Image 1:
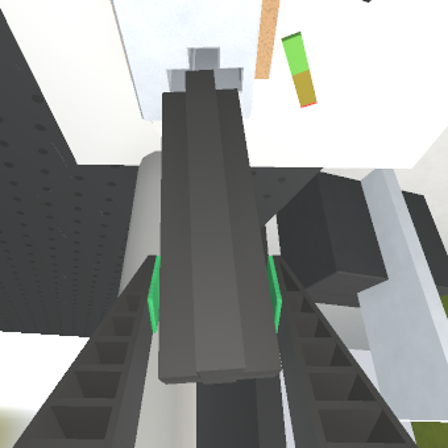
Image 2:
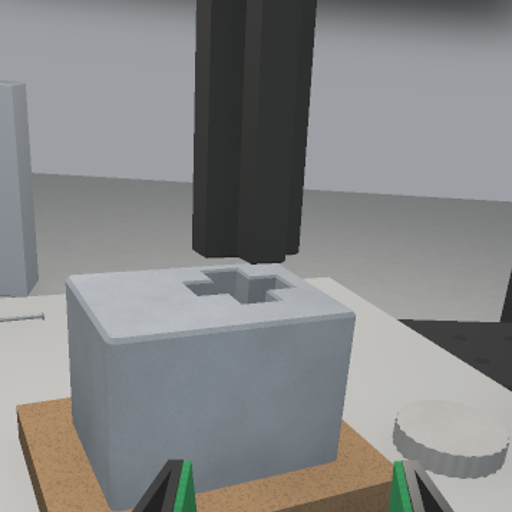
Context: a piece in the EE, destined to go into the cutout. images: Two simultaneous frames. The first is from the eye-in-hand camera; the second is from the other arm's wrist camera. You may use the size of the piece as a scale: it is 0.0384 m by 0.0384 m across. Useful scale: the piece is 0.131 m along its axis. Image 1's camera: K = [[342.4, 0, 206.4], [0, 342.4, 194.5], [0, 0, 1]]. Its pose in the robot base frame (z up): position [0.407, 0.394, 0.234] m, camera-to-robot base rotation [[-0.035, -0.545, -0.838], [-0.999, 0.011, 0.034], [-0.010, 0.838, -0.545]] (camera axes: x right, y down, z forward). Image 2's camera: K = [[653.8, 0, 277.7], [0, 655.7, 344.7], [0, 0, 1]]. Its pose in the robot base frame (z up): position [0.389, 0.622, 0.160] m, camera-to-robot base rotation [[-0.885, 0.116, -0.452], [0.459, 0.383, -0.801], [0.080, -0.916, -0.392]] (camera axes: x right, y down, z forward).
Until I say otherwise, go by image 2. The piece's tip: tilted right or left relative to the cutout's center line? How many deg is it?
1° right
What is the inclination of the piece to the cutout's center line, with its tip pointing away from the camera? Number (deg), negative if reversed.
-4
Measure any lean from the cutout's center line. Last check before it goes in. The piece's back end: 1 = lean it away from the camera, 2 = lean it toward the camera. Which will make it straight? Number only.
2
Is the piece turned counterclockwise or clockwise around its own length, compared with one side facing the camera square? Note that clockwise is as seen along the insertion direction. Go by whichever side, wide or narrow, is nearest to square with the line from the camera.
Counterclockwise
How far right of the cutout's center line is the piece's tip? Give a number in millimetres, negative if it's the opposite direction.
1.6
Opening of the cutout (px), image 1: (204, 81)
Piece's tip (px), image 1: (200, 99)
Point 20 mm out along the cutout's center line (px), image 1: (203, 107)
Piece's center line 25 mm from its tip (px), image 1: (202, 134)
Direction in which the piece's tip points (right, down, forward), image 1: [-0.06, -0.84, 0.53]
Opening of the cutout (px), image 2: (239, 284)
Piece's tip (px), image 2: (245, 253)
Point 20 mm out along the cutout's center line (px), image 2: (242, 234)
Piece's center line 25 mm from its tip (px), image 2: (248, 186)
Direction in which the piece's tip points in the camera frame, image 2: [-0.06, 0.94, 0.33]
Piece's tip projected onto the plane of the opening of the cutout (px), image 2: (243, 286)
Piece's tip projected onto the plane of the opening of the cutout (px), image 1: (200, 83)
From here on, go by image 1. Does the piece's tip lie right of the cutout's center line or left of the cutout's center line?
Left
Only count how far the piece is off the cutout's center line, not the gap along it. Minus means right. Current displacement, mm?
1.8 mm
